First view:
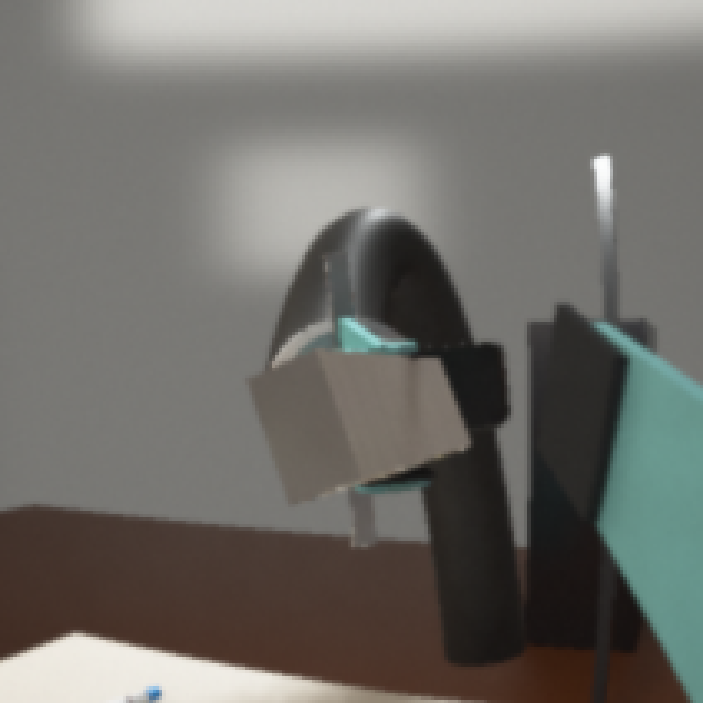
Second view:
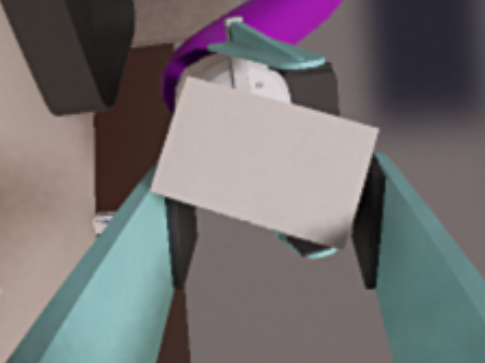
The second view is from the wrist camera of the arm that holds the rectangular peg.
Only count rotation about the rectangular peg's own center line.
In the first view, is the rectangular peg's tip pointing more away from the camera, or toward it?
Toward
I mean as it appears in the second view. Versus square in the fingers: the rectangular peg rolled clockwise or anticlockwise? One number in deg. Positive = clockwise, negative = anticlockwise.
17
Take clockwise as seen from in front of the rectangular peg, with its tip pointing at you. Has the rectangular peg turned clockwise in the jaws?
No
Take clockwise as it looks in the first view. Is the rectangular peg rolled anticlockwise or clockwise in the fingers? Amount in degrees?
Anticlockwise, 17°
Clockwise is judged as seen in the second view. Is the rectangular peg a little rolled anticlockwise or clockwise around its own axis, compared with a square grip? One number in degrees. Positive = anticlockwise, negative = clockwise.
-17
